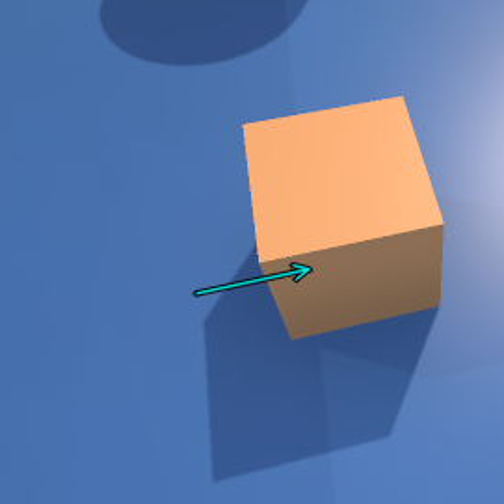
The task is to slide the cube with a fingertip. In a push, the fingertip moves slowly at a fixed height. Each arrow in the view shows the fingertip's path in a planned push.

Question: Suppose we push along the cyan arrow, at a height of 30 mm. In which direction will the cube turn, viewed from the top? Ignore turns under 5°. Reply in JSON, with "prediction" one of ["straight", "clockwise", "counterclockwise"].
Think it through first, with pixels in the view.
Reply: The push goes from (196, 293) to (308, 269).
In the view, it goes mostly right.
The center of mass is at (346, 219). Projected to the push's height, it's at (343, 205).
The push's line passes below the center of mass.
Pushing right, below the center of mass, turns it counterclockwise.
Answer: {"prediction": "counterclockwise"}
